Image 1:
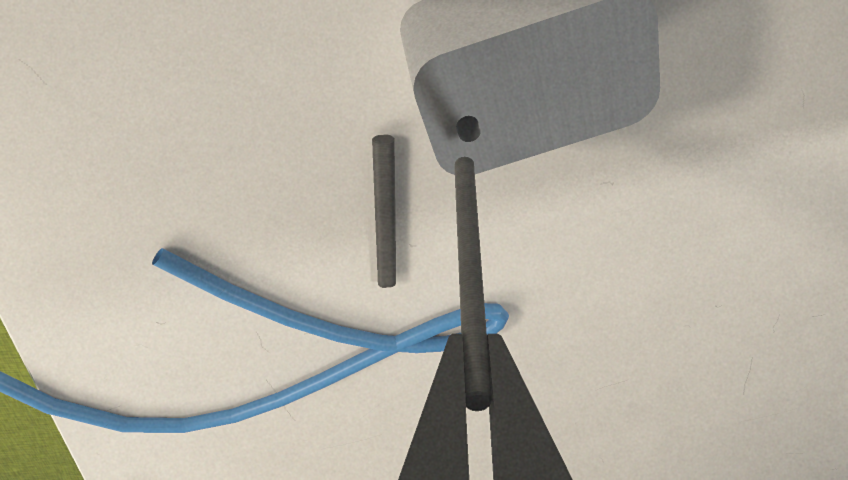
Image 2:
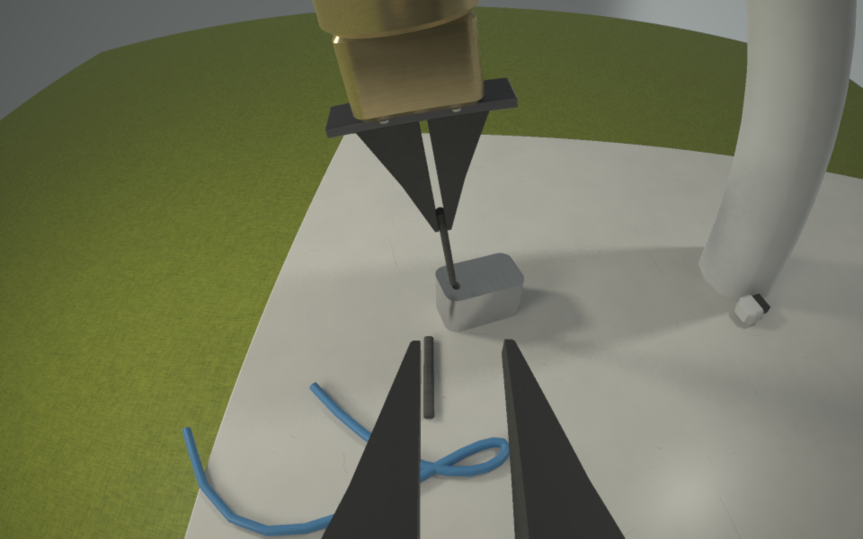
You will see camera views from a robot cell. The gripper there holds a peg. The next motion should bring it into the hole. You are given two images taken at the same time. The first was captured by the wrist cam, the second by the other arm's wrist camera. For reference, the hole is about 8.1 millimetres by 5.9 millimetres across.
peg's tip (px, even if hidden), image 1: [464, 166]
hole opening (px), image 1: [468, 129]
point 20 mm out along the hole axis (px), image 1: [483, 174]
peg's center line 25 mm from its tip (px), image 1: [468, 238]
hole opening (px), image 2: [455, 285]
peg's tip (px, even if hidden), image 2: [453, 282]
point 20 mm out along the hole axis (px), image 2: [456, 264]
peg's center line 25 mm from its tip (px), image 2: [448, 257]
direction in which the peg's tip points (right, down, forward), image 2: [0.15, 0.66, 0.74]
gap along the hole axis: 8.8 mm
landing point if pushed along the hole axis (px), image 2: [452, 291]
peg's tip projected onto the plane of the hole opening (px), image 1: [458, 146]

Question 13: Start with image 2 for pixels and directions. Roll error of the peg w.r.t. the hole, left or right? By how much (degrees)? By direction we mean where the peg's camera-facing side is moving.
15 deg left

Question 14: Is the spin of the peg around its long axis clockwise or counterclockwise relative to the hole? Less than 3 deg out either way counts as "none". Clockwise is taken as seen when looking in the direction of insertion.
clockwise

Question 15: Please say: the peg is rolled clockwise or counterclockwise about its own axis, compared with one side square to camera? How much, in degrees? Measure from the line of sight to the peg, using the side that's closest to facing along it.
Can't tell exactly from this view: somewhere between 27 deg clockwise and 7 deg counterclockwise. I'd look again from closer, or from another side.

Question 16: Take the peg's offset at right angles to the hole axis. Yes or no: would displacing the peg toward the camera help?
No

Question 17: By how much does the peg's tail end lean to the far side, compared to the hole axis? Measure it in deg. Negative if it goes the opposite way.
-6

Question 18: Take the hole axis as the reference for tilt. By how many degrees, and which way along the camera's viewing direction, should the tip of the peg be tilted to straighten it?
6° toward the camera

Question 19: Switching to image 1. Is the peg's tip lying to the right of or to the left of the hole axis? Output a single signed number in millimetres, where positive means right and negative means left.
-3.9

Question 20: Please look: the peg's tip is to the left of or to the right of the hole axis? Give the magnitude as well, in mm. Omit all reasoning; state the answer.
3.9 mm left
